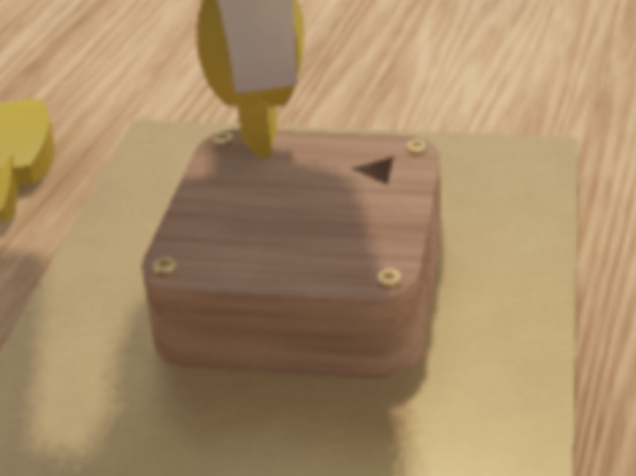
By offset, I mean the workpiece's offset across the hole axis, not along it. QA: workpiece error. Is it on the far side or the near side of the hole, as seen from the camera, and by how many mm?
Far side, 9.4 mm
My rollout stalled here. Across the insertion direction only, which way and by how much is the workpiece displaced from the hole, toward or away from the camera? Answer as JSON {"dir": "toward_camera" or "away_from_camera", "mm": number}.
{"dir": "away_from_camera", "mm": 9.4}
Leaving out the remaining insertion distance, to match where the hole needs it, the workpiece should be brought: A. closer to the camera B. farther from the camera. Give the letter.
A
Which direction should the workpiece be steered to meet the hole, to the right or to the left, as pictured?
It should be steered to the right.
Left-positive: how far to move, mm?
-24.0 mm
